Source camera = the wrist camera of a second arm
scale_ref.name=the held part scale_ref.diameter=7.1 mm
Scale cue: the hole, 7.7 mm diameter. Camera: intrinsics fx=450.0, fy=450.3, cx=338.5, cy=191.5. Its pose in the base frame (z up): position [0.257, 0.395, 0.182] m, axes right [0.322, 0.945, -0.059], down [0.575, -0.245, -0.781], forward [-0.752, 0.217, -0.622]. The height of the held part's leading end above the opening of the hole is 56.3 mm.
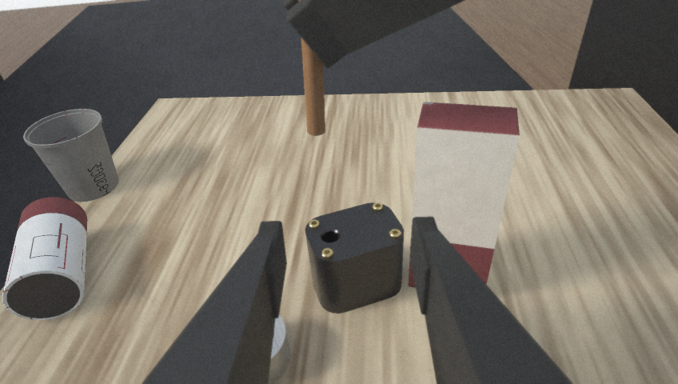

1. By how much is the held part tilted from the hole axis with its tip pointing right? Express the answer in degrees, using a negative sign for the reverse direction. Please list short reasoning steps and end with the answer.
Tip at x=316, y=130
30 mm back along its center line: x=312, y=55
If it were straight, that would be at x=308, y=55
The difference has a component of 4.2 px right
At about 2.92 px/mm, that's 4.2 / 2.92 = 1.4 mm
Its rear end leans asin(1.4 / 30) = 3° that way, so its tip points left
Answer: -3
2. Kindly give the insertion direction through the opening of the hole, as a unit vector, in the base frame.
[0.00, 0.00, -1.00]
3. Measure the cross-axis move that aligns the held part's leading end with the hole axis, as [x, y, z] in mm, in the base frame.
[0.2, 1.4, 0.0]
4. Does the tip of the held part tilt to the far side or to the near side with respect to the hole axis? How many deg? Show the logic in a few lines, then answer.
Tip at x=316, y=130
30 mm back along its center line: x=312, y=55
If it were straight, that would be at x=308, y=55
The difference has a component of 0.7 px to the near side
At about 1.11 px/mm, that's 0.7 / 1.11 = 0.6 mm
Its rear end leans asin(0.6 / 30) = 1° that way, so its tip points to the far side
Answer: Far side, 1°
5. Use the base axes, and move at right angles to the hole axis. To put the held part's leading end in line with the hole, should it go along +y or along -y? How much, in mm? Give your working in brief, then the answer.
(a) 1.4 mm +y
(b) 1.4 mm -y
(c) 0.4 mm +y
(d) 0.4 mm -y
Move right ≈ 1.4 mm, along [0.24, 0.97, 0.00]
Move to the far side ≈ 0.1 mm, along [-0.97, 0.24, 0.00]
y: 1.4 × 0.97 + 0.1 × 0.24 = 1.4 mm
Answer: a
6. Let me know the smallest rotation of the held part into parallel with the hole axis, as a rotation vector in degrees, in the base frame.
[2, -2, 0]
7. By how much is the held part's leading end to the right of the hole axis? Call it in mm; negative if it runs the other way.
-1.4
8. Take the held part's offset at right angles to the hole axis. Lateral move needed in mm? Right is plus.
1.4 mm
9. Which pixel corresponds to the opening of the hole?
x=330, y=235
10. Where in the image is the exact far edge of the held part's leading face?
x=315, y=126
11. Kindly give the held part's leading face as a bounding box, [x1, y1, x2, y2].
[307, 126, 325, 135]
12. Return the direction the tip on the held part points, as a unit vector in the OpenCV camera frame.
[0.01, 0.77, 0.64]
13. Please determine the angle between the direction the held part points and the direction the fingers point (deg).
54°
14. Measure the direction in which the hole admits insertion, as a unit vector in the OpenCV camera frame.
[0.06, 0.78, 0.62]
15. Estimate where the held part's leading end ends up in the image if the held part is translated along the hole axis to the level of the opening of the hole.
x=327, y=236
